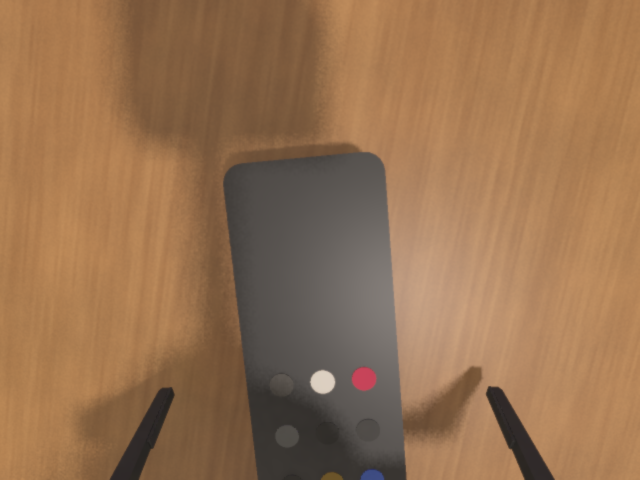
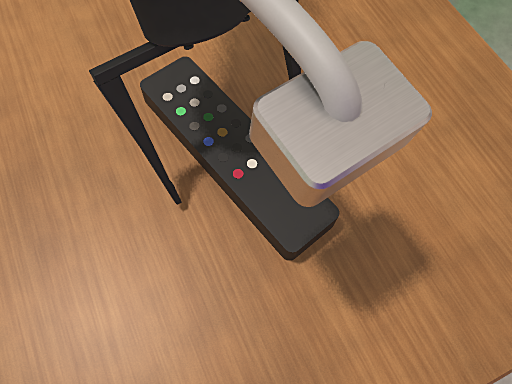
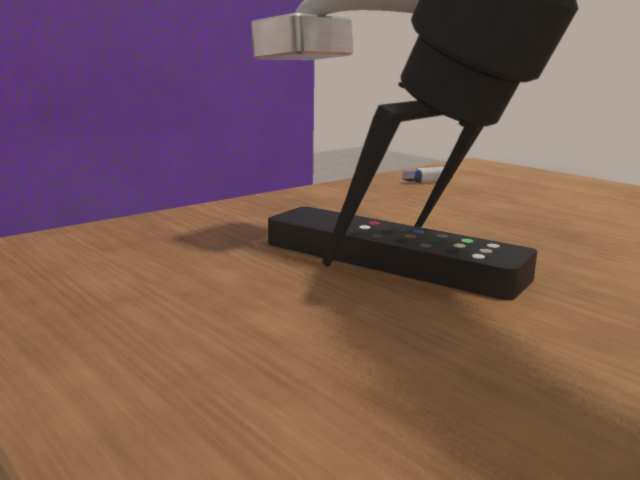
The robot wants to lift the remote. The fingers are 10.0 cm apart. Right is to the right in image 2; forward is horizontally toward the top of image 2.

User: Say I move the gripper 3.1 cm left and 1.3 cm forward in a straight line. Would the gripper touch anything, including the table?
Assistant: No
